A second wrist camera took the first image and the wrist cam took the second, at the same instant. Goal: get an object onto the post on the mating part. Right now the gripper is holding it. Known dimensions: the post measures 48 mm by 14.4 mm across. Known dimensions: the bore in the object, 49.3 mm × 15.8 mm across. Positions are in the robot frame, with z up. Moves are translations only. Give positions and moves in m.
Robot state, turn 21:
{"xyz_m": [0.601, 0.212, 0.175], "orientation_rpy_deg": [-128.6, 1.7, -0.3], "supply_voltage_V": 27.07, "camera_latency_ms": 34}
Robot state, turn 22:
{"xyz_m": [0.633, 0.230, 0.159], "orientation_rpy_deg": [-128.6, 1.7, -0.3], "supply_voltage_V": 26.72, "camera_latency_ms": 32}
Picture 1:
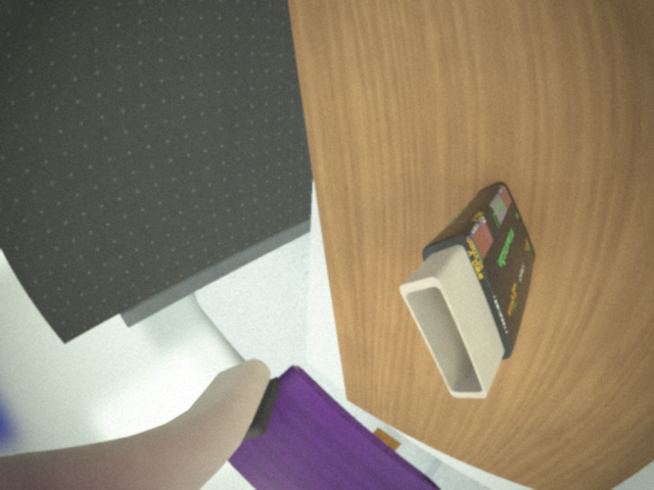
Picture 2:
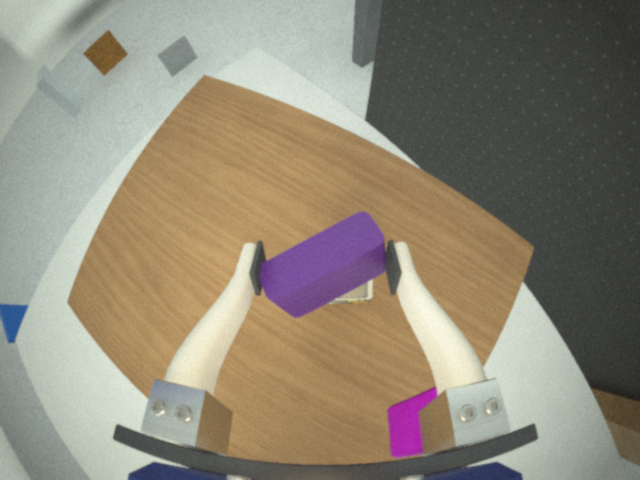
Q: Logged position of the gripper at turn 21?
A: [0.601, 0.212, 0.175]

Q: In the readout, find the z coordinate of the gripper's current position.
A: 0.159

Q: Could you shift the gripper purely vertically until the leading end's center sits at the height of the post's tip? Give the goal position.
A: [0.633, 0.230, 0.124]
